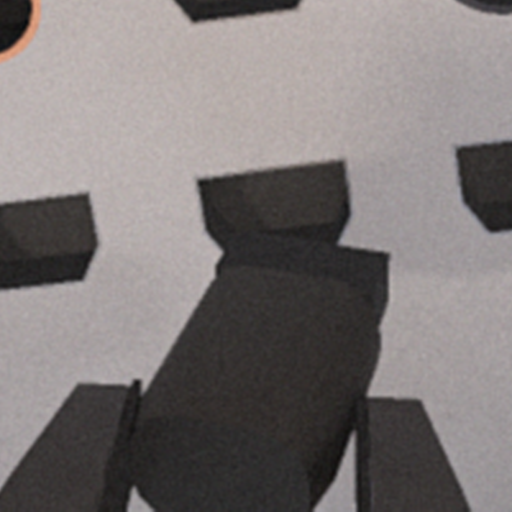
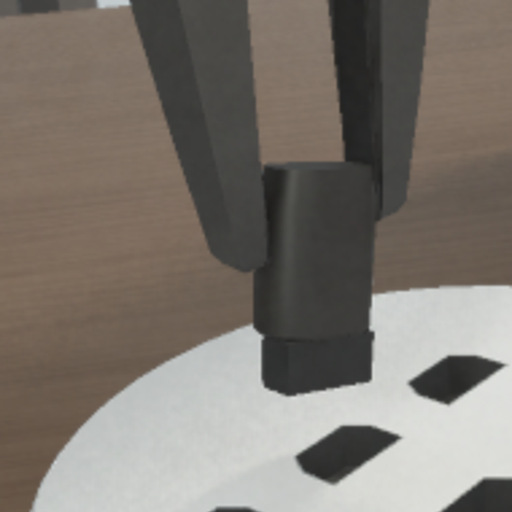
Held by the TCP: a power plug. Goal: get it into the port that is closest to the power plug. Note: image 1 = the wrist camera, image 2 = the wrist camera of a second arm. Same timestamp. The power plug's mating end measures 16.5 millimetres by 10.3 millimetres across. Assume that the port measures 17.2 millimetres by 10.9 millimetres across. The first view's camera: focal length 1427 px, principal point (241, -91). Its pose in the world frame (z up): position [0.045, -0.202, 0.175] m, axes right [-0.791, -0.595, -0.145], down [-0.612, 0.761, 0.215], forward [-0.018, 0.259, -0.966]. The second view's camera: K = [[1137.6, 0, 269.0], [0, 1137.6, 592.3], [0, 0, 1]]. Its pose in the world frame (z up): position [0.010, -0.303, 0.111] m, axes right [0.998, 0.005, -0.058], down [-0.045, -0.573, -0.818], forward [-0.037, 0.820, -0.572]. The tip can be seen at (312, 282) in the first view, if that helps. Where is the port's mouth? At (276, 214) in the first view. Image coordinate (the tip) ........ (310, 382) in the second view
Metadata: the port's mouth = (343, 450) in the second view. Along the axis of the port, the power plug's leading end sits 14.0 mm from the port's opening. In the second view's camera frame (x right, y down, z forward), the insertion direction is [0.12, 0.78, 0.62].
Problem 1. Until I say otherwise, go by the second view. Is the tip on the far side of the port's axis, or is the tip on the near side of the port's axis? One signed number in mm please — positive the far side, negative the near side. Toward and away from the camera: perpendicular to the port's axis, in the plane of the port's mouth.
-1
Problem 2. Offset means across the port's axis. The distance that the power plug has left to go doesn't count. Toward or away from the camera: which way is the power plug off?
Toward the camera
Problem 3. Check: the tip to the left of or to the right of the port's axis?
left
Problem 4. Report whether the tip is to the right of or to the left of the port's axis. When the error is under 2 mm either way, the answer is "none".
left
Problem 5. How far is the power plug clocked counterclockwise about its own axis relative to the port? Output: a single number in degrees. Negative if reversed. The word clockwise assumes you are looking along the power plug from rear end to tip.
-9.8
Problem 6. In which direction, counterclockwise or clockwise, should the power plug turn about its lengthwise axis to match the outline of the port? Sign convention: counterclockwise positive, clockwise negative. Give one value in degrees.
9.8
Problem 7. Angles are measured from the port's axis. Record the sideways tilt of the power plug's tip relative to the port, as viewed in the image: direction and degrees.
Left, 7.7°
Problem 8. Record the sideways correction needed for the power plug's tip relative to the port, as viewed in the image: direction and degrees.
Right, 7.7°
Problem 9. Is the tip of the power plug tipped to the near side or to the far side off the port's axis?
near side
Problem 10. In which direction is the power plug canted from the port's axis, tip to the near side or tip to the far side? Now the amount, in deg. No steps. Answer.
near side, 12.7°
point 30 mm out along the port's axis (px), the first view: (264, 343)
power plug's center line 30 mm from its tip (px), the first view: (225, 462)
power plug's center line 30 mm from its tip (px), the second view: (317, 181)
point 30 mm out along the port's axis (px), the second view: (328, 279)
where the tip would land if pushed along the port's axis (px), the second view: (318, 458)
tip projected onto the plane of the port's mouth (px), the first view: (314, 226)
